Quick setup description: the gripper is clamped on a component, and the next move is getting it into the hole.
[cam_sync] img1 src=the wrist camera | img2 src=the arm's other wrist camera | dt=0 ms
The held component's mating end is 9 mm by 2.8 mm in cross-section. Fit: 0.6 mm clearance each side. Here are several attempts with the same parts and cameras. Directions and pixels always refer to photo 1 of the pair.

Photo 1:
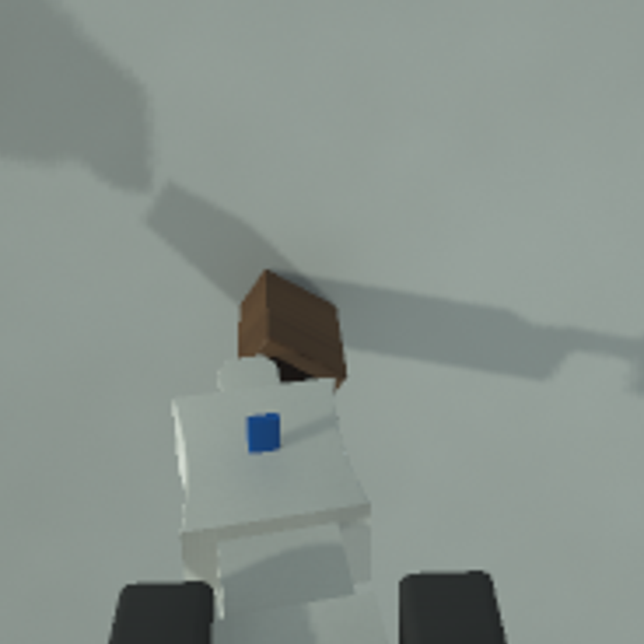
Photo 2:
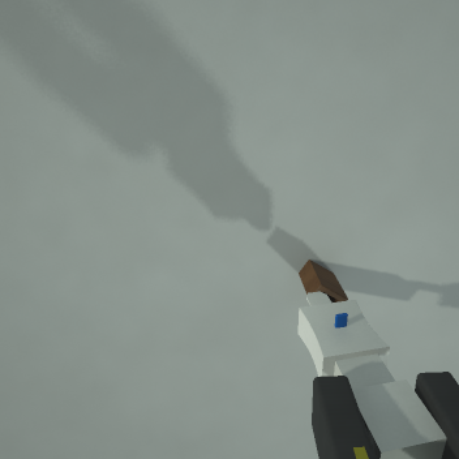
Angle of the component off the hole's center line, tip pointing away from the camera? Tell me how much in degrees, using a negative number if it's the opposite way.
-2

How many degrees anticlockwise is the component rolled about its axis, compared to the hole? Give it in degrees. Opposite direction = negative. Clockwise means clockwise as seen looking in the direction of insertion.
34

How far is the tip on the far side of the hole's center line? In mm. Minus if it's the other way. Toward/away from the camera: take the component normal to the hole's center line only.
-5

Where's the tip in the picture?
(245, 361)

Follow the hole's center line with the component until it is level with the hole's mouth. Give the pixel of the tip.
(245, 354)

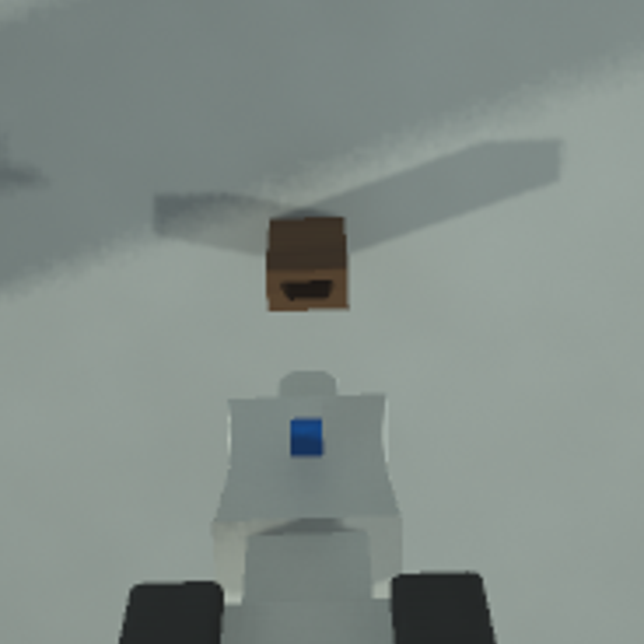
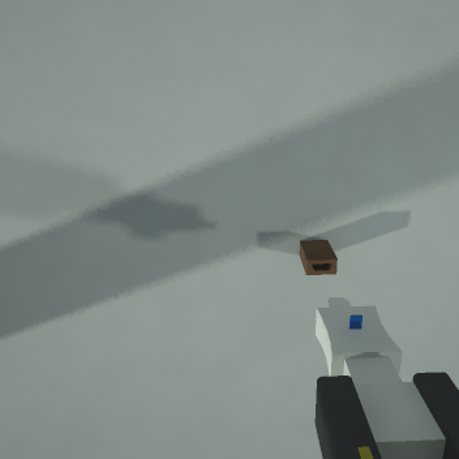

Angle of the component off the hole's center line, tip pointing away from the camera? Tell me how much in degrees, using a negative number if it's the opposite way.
0

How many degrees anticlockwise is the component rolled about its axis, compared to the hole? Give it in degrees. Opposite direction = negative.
0

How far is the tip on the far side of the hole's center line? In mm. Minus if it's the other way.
0

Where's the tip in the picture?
(307, 375)

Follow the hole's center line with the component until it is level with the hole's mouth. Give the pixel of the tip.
(307, 290)

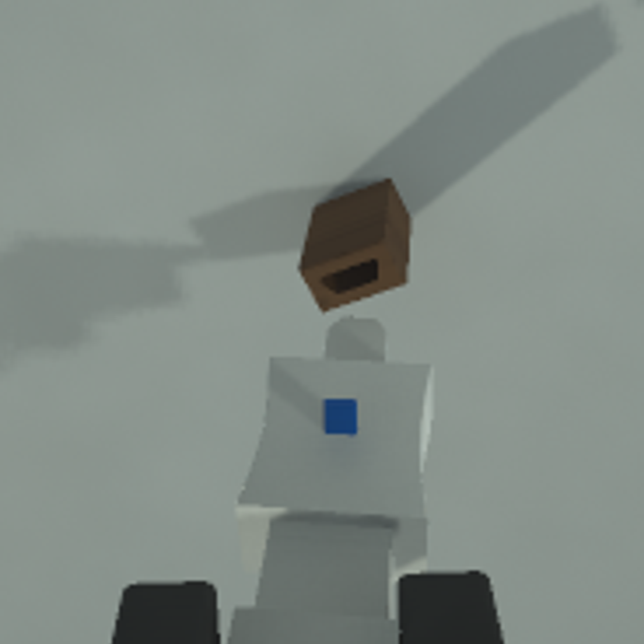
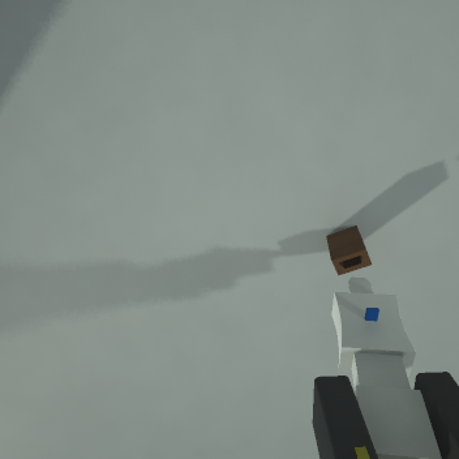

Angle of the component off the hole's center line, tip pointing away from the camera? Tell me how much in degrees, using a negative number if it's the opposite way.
-8

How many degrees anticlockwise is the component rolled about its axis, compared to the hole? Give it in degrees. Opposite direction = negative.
-24

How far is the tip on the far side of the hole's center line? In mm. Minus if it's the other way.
3

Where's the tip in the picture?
(359, 322)

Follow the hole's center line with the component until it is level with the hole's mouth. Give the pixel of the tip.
(362, 295)

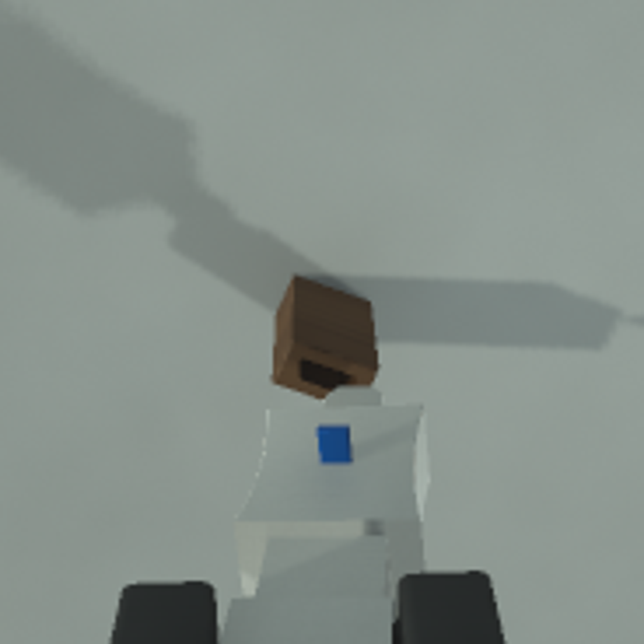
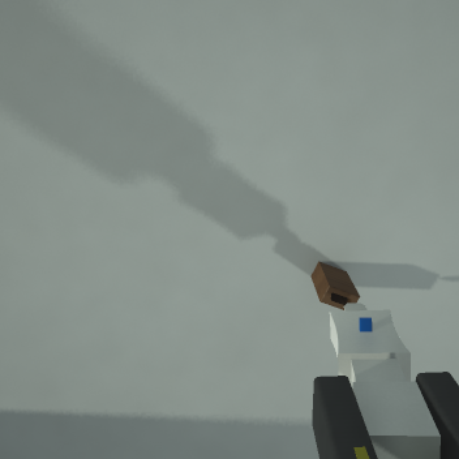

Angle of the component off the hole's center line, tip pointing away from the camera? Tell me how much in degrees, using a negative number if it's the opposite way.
3

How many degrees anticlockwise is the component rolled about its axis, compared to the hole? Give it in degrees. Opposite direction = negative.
28

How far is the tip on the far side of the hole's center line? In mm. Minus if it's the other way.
1

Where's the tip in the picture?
(356, 391)

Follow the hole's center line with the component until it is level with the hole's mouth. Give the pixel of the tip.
(355, 379)

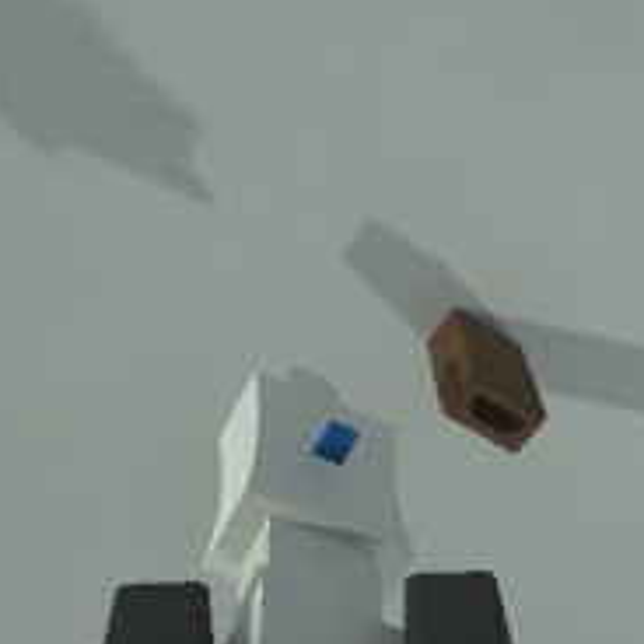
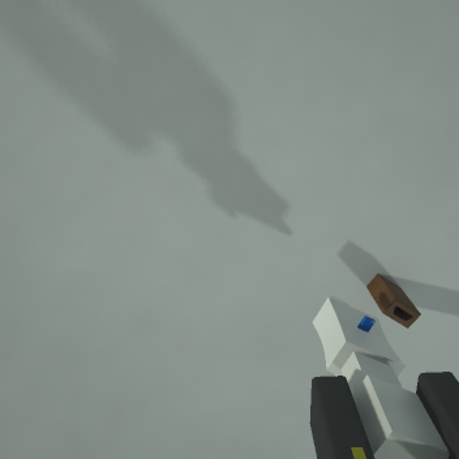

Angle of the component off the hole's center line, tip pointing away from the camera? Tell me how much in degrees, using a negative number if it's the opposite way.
0

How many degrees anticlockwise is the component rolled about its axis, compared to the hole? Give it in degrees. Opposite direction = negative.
8

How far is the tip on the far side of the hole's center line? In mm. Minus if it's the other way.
-14

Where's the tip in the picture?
(308, 375)

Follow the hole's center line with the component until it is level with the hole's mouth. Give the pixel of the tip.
(308, 368)
